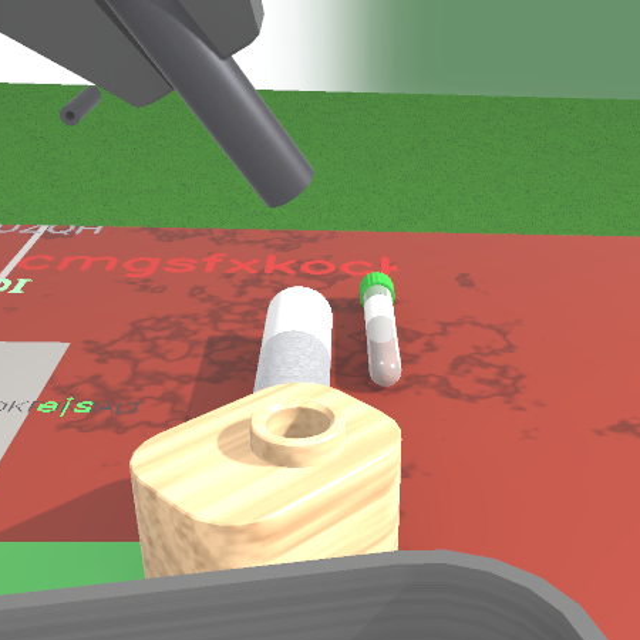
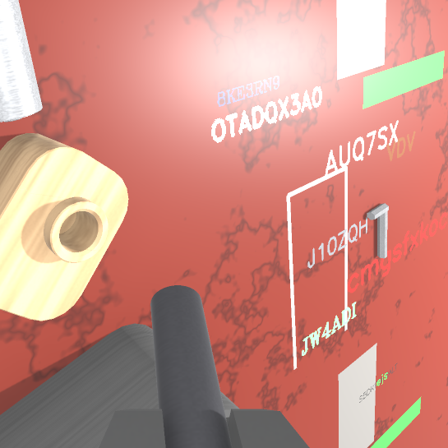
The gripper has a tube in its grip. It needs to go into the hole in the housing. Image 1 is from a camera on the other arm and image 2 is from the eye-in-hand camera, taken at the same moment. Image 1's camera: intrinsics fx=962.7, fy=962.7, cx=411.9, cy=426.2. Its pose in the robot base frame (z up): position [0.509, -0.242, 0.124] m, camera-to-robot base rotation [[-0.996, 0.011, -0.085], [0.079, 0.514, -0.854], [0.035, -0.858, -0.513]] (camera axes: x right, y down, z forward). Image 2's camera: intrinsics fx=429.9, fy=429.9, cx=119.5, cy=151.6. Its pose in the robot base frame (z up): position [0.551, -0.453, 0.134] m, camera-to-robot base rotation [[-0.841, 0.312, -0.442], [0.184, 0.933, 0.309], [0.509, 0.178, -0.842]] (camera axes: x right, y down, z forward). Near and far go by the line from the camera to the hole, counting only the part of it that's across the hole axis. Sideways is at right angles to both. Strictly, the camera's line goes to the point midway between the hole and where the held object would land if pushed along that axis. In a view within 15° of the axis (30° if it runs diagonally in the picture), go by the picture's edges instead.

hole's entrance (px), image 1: [297, 418]
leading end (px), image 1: [289, 186]
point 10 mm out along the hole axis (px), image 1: [296, 370]
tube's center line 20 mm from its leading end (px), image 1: [212, 85]
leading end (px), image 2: [176, 303]
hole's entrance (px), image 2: [80, 233]
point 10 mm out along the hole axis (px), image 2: [97, 246]
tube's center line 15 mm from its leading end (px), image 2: [186, 378]
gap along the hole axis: 43.2 mm
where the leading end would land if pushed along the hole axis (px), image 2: [78, 229]
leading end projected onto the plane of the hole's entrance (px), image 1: [296, 415]

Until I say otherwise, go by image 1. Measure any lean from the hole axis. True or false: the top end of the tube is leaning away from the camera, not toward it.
False

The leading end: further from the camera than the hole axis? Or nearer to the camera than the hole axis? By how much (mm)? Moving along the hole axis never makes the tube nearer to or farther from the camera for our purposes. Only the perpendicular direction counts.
1.4 mm further

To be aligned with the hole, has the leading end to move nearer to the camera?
yes

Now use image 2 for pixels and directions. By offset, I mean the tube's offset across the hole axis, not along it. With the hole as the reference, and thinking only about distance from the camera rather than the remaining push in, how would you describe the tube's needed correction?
Further from the camera

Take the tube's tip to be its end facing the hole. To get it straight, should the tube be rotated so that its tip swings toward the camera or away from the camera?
Toward the camera

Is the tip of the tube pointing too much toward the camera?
No
